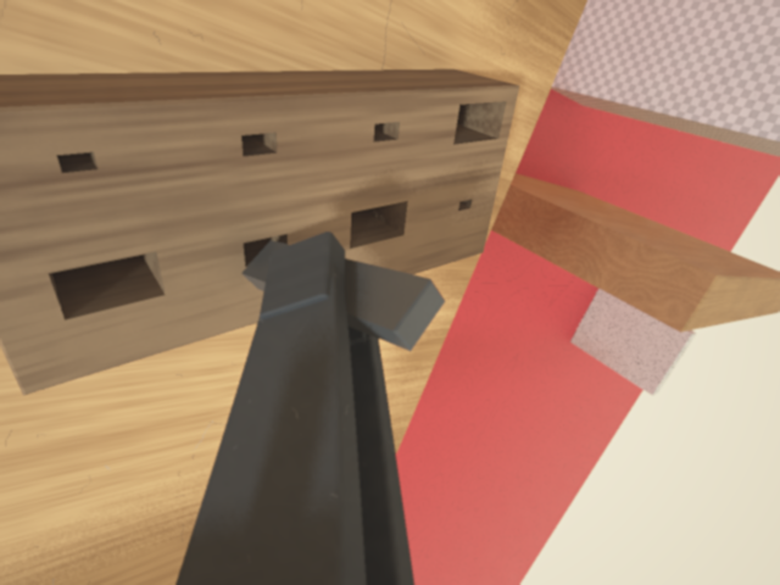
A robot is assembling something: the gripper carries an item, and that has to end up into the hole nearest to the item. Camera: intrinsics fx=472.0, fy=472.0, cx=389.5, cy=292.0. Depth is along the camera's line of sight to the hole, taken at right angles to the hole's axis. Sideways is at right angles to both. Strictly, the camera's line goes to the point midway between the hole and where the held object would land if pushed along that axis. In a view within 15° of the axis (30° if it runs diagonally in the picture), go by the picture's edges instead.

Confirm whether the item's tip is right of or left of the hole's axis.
left
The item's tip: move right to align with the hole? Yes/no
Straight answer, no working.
yes
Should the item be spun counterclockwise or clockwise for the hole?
Clockwise
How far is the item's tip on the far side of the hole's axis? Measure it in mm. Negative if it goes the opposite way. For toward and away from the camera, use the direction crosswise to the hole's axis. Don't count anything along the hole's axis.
1.8
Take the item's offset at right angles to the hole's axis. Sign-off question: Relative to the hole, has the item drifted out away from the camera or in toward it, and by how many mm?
Out away from the camera, 1.8 mm
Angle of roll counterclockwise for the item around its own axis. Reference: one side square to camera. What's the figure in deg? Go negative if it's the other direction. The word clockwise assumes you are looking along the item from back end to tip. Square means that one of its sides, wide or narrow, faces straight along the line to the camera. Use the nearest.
-25
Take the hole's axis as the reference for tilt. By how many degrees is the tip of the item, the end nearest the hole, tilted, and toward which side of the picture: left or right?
14° to the left
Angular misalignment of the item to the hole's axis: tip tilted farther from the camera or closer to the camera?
farther
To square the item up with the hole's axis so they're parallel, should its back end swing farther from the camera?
yes
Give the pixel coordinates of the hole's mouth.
(266, 250)
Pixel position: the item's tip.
(263, 264)
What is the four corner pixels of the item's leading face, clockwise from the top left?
(270, 242), (283, 256), (257, 286), (242, 272)
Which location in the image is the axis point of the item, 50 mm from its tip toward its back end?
(353, 293)
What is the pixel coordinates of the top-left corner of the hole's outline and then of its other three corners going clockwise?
(242, 242), (287, 233), (288, 256), (245, 266)
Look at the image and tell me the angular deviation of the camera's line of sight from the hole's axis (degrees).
35°
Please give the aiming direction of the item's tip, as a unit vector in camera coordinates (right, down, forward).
[-0.67, -0.20, 0.72]
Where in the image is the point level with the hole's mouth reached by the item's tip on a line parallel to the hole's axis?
(260, 261)
